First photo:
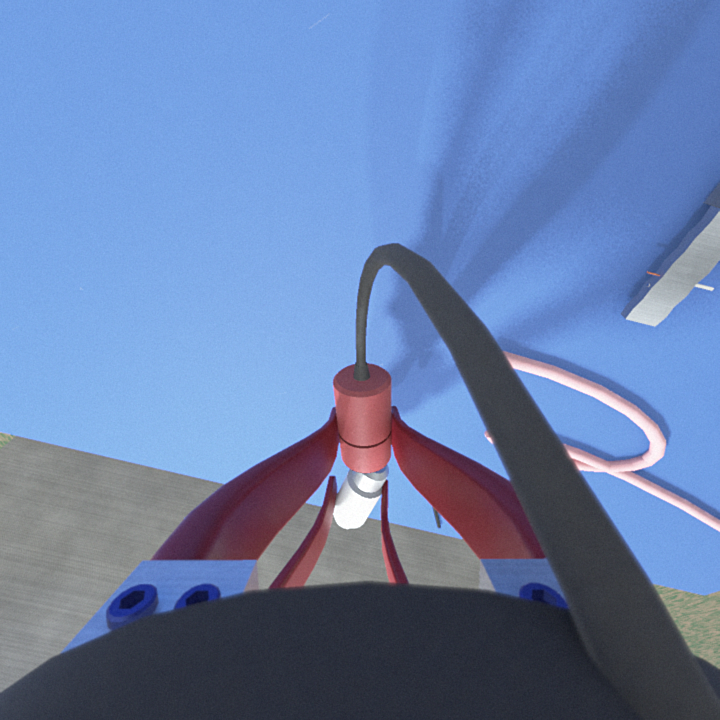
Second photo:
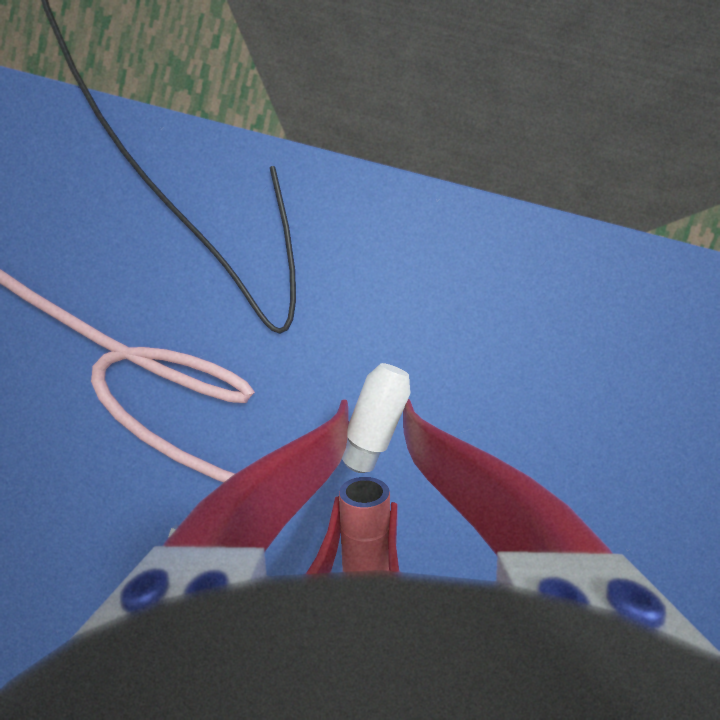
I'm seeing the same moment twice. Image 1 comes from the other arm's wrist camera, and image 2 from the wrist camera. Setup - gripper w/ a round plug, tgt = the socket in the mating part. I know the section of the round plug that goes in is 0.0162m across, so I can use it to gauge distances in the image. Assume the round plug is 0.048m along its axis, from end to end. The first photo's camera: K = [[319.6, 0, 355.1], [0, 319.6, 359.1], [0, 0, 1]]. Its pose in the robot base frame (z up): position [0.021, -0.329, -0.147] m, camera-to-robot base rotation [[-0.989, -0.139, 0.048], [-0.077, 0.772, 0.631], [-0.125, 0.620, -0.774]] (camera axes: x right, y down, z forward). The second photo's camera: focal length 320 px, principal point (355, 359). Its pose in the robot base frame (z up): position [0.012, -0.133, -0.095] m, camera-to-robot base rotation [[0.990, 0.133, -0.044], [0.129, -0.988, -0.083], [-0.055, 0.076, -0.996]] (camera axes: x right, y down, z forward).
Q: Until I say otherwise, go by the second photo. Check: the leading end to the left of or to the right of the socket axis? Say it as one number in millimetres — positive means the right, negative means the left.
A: -3.4
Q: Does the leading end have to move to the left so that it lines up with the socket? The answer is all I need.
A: no
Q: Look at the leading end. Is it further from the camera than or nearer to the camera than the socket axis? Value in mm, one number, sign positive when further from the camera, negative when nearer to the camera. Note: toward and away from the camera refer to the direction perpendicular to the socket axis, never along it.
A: 3.9
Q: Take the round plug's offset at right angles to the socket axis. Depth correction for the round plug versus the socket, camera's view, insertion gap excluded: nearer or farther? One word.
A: nearer
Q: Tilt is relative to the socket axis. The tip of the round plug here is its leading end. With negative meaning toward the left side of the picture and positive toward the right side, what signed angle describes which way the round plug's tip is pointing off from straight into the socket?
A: -22°
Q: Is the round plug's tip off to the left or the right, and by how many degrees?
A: The left, 22°
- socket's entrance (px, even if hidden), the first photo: (366, 453)
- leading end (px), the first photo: (375, 463)
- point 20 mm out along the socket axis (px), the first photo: (367, 481)
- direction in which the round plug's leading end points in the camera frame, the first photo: [0.31, -0.79, -0.53]
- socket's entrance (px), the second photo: (364, 491)
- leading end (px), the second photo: (356, 465)
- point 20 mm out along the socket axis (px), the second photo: (363, 450)
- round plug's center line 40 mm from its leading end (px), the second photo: (387, 387)
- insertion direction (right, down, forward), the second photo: [0.03, 0.98, 0.20]
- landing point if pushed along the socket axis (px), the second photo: (356, 486)
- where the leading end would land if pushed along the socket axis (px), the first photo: (374, 447)
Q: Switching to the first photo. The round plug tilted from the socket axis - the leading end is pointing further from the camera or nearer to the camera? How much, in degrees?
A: nearer, 3°
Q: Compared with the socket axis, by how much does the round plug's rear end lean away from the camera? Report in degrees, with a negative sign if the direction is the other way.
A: 3
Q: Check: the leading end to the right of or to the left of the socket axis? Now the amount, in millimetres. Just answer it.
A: right, 4.1 mm
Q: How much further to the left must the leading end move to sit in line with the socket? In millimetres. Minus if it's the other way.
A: 4.1
